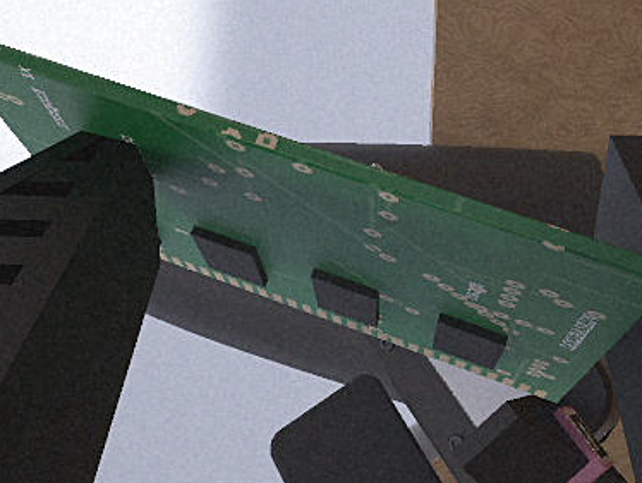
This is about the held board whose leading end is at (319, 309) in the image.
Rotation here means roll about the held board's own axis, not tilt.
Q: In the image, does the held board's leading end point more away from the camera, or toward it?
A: away
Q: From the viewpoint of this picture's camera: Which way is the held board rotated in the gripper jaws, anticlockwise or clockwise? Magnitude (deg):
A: 18° clockwise
